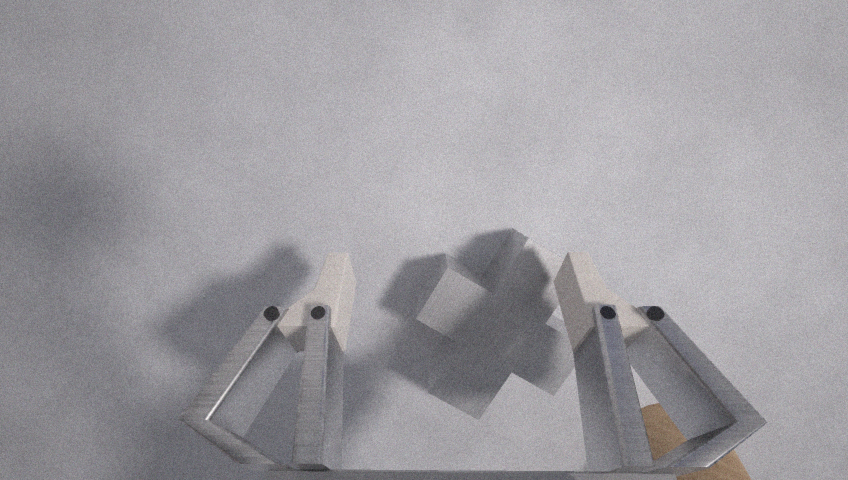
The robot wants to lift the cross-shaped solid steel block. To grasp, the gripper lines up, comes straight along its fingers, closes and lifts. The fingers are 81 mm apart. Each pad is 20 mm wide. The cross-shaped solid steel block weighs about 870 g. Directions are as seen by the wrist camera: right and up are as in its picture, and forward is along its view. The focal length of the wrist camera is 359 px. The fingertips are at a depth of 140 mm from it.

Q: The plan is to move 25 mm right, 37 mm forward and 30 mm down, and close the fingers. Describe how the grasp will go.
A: It's held firmly, and lifts cleanly.

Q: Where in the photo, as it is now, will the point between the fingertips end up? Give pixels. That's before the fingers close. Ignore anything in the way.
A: (498, 323)
